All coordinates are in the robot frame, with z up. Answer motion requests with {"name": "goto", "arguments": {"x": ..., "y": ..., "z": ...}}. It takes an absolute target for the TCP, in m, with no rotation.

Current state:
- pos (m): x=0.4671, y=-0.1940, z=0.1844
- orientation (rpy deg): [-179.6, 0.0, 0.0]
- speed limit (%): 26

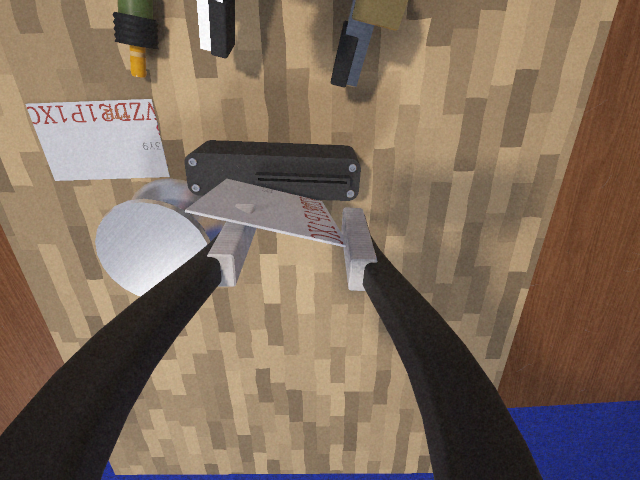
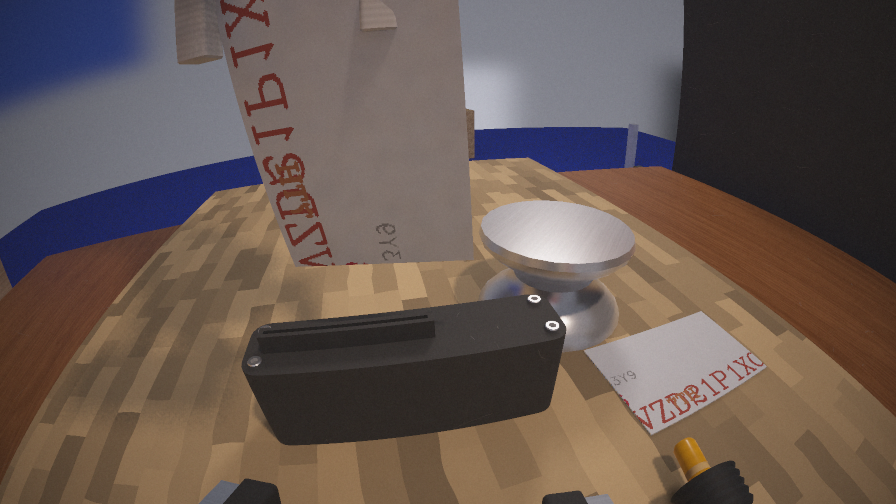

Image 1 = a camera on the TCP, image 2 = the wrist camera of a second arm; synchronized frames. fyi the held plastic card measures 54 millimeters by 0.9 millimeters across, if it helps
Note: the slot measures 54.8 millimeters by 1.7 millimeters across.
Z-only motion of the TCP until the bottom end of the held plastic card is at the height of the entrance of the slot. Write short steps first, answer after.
Now at x=0.4671, y=-0.1940, z=0.1844
Move by x=0.0000, y=0.0000, z=-0.0213
x: 0.4671 + 0.0000 = 0.4671
y: -0.1940 + 0.0000 = -0.1940
z: 0.1844 - 0.0213 = 0.1631
Final answer: {"name": "goto", "arguments": {"x": 0.4671, "y": -0.1940, "z": 0.1631}}
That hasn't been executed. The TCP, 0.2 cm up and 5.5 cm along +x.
{"name": "goto", "arguments": {"x": 0.5221, "y": -0.1940, "z": 0.1864}}
